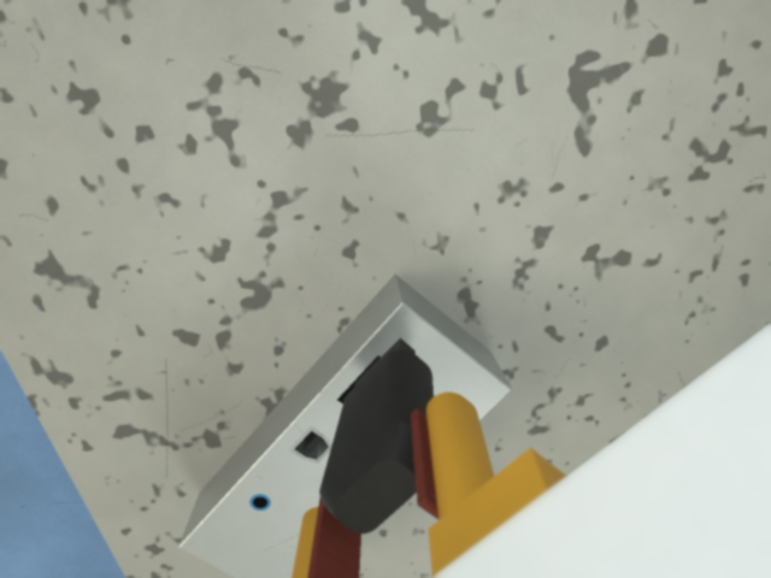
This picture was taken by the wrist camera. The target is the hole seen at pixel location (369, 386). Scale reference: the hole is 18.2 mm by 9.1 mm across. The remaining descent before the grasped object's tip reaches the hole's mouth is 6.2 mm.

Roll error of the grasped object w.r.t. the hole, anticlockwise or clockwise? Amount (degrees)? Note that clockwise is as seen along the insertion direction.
clockwise, 1°
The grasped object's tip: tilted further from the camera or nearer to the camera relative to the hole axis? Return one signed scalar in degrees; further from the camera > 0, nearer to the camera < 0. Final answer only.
4
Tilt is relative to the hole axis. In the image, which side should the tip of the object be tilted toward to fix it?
Left
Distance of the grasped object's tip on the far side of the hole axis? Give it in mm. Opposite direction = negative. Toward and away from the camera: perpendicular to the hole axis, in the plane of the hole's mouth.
-7.8
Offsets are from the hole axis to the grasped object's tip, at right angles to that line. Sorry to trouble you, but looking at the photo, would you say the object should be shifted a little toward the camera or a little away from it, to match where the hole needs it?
away
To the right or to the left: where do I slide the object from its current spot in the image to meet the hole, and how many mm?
To the left, 6.0 mm
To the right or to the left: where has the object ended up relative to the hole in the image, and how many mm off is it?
To the right, 6.0 mm
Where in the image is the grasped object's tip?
[389, 370]
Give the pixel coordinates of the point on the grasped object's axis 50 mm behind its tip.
[375, 496]
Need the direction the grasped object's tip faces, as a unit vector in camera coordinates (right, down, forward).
[0.06, -0.28, 0.96]
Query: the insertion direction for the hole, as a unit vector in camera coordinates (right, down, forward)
[-0.06, -0.34, 0.94]
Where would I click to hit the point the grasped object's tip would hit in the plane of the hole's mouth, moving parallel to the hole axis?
[388, 359]
